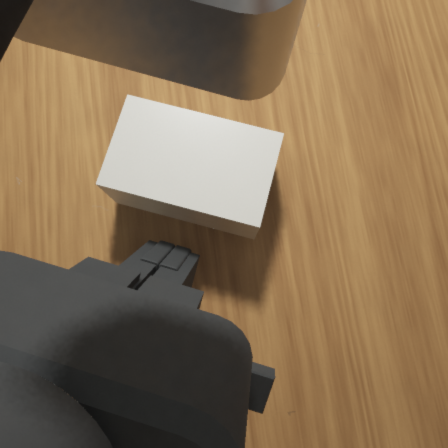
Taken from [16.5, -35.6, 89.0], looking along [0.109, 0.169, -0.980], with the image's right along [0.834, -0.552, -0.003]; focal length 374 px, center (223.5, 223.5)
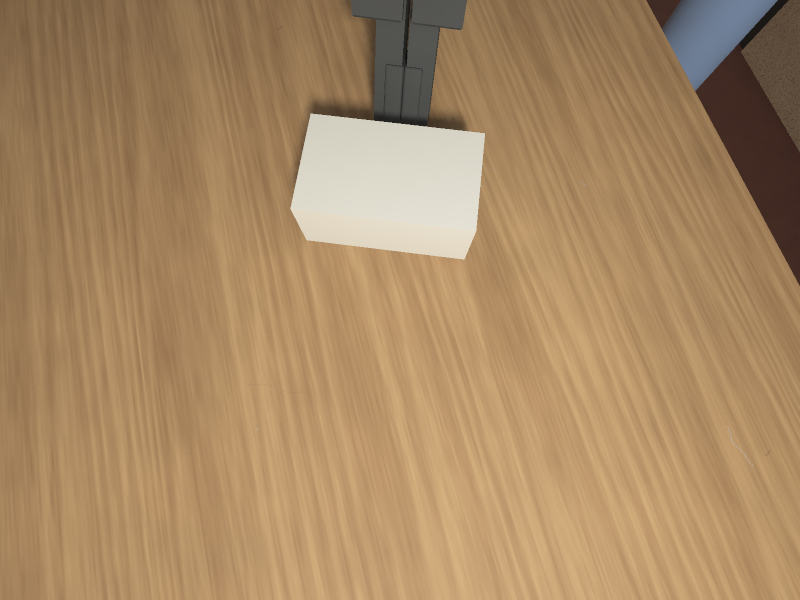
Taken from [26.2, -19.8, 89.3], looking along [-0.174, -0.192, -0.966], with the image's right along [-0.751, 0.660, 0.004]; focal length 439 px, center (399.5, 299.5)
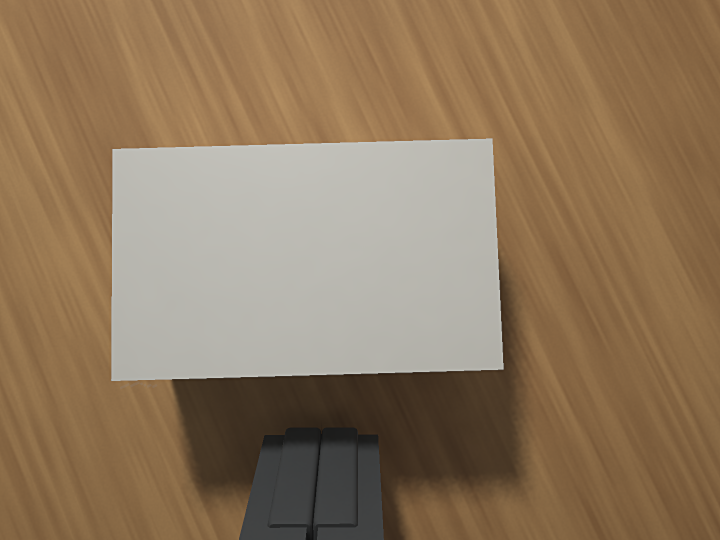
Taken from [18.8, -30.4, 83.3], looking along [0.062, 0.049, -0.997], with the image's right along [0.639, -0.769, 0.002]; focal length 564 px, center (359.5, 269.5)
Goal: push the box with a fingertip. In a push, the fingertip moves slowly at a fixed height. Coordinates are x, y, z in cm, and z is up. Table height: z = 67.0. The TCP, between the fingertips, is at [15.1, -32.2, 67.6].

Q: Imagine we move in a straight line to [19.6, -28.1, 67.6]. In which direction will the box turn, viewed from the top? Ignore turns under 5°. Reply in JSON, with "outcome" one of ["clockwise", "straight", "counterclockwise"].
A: {"outcome": "straight"}

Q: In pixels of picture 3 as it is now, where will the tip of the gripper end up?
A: [313, 241]

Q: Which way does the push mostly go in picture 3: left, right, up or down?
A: up

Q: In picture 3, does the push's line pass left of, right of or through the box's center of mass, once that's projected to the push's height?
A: Through it

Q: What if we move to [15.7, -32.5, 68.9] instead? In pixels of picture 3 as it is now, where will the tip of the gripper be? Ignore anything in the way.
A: [346, 465]

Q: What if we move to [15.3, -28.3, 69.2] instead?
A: [202, 370]

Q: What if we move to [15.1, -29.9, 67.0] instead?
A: [262, 403]
